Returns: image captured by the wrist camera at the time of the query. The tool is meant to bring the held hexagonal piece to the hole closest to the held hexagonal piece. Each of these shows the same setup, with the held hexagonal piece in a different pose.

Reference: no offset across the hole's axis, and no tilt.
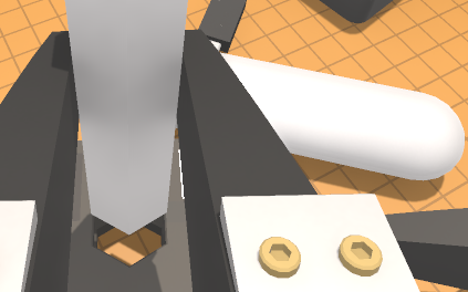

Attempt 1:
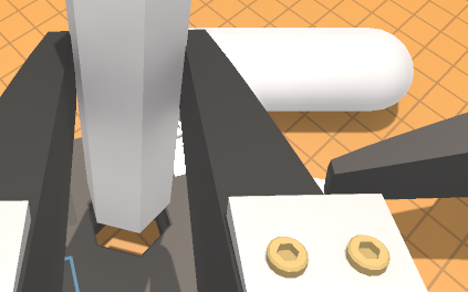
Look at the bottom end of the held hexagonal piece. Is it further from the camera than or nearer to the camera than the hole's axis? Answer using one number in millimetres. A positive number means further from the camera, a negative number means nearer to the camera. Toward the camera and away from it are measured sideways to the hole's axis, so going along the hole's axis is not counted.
+0.4
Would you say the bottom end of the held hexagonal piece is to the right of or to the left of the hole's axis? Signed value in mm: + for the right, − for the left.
-0.1
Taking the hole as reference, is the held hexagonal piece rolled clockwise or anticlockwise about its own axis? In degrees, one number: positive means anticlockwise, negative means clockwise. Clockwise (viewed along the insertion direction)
0.0

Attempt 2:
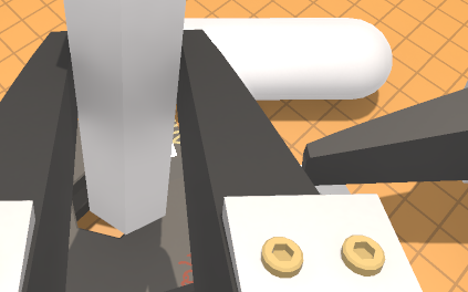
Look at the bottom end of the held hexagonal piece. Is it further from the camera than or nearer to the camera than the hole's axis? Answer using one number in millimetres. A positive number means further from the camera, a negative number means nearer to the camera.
-4.8
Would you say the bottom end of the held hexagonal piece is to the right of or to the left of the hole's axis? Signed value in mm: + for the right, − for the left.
+5.5
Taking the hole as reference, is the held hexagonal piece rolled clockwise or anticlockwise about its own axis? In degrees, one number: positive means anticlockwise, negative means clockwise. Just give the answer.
-19.6
